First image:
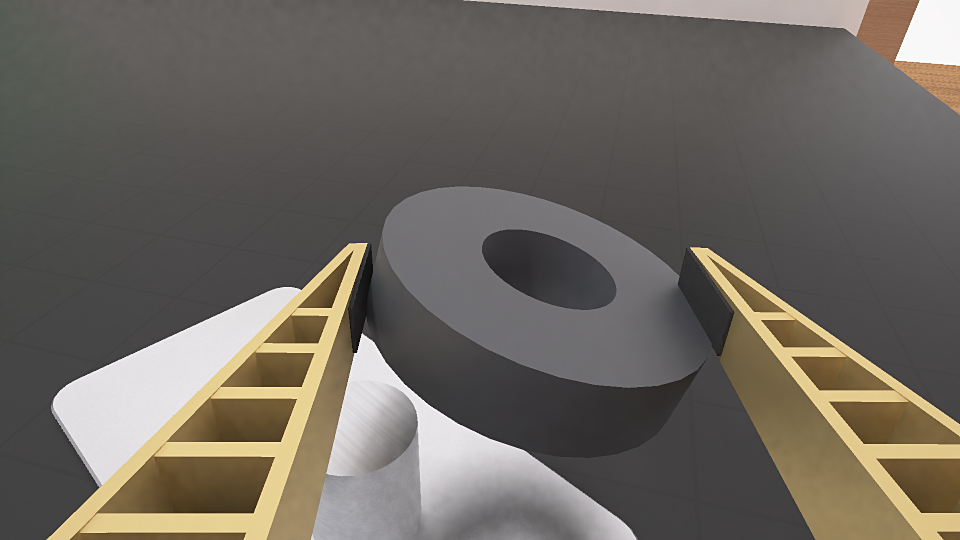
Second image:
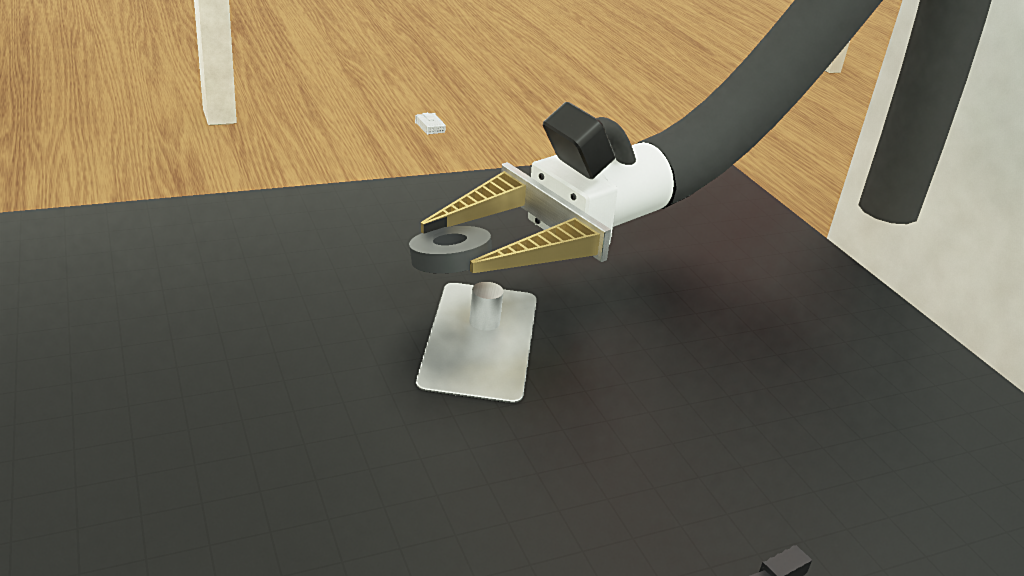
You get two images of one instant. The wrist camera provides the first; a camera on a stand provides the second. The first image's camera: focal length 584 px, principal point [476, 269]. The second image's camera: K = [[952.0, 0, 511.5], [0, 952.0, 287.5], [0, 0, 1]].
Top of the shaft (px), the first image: [355, 424]
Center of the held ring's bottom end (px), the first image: [522, 330]
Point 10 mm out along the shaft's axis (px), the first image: [350, 379]
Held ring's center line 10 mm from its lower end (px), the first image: [542, 282]
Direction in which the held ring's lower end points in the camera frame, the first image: [-0.28, 0.82, 0.50]
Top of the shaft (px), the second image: [487, 290]
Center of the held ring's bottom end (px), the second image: [452, 258]
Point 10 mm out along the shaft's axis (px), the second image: [489, 277]
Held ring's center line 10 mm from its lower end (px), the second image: [450, 244]
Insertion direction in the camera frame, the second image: [-0.10, 0.84, 0.54]
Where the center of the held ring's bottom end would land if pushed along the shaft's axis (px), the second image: [451, 274]
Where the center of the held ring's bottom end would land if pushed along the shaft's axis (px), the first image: [518, 383]
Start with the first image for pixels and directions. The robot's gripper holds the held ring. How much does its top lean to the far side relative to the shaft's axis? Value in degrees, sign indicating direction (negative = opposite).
1
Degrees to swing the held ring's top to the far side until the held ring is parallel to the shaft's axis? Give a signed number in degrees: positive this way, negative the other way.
-1
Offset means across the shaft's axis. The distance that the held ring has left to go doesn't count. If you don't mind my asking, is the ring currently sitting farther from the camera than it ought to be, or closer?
farther
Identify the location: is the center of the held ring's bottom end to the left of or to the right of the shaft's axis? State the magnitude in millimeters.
Right, 28.0 mm
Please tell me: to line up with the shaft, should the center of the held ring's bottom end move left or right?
Left
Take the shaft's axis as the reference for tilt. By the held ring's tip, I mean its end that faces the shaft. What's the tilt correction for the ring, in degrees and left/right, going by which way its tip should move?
15° right
